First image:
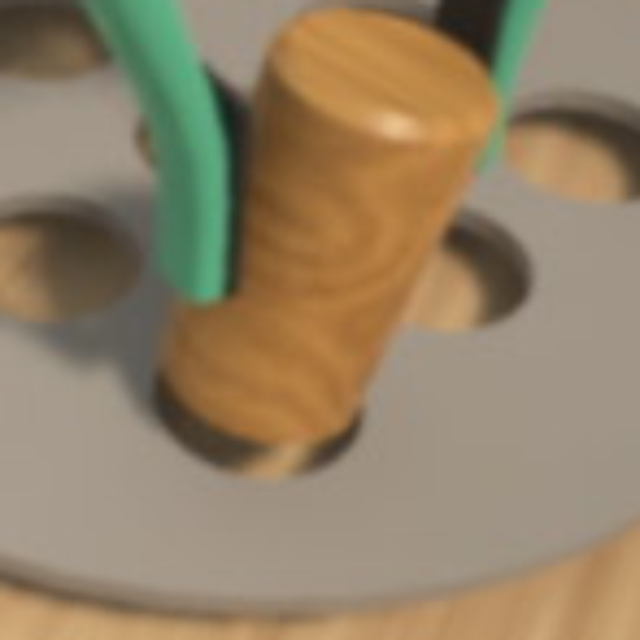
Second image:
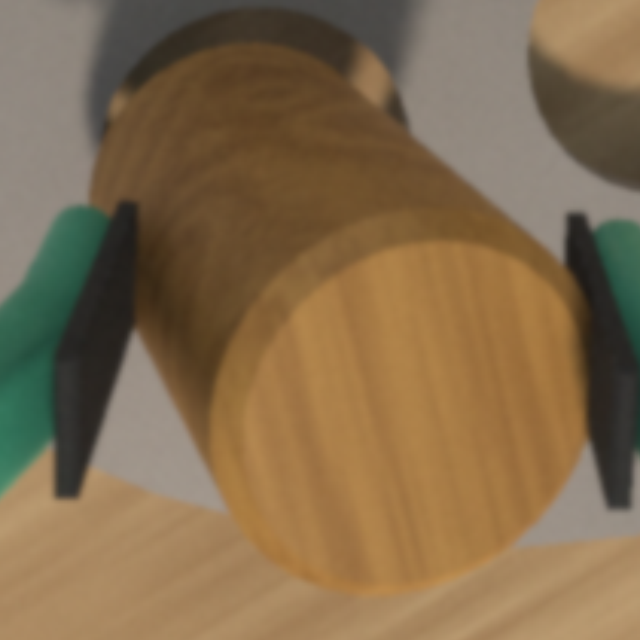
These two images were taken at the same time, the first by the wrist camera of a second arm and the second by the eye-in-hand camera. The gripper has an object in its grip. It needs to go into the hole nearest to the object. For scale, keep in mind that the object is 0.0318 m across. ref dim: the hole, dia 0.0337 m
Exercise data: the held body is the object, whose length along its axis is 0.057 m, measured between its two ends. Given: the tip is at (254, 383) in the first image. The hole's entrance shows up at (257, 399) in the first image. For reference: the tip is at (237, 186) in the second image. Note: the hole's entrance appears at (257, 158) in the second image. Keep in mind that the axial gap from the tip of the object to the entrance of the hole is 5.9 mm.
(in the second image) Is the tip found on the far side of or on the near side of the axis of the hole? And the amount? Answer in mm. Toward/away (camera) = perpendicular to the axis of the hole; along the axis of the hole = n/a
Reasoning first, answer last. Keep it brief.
The second image: tip at (237, 186), hole at (257, 158)
The first image: tip at (254, 383), hole at (257, 399)
Let g be the gap along the axis, d the offset away from the second image's camera, and s the offset to the right in the second image
s ≈ -2.6 mm
In the second image it looks 2.5 mm out along the axis: 0.3 g + 0.95 d + 0.02 s = 2.5
In the first image it looks 2.3 mm out along the axis: 0.7 g - 0.43 d + 0.58 s = 2.3
Solving: g = 5.9 mm, d = 0.8 mm
Final answer: far side, 0.8 mm
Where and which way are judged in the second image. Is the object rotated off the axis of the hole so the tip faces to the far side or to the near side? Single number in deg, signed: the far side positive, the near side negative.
-2
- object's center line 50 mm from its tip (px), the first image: (370, 109)
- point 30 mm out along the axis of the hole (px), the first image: (288, 259)
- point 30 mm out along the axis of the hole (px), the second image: (275, 256)
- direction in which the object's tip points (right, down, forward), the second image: [-0.34, -0.20, 0.92]
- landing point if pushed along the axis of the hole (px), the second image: (234, 169)
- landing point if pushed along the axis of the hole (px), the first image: (248, 409)
